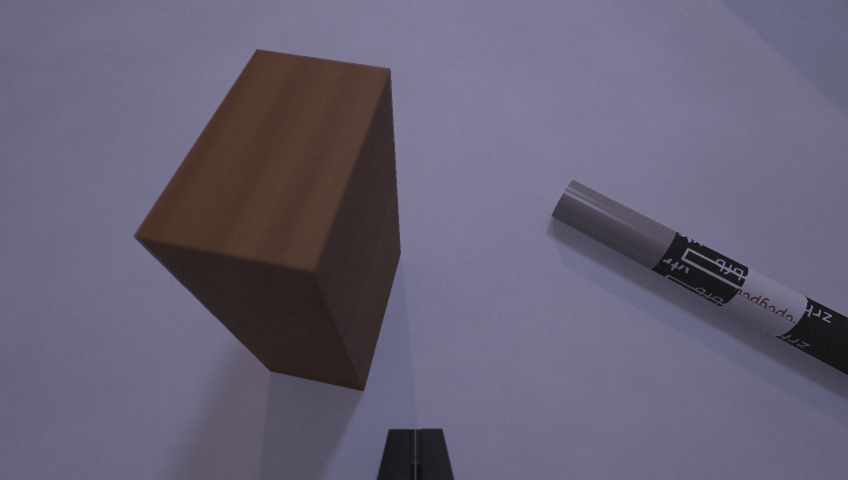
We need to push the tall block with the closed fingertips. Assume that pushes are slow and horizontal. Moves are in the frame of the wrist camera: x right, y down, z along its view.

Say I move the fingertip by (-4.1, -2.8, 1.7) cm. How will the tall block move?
It slides, and turns clockwise by about 35° (seen from above).
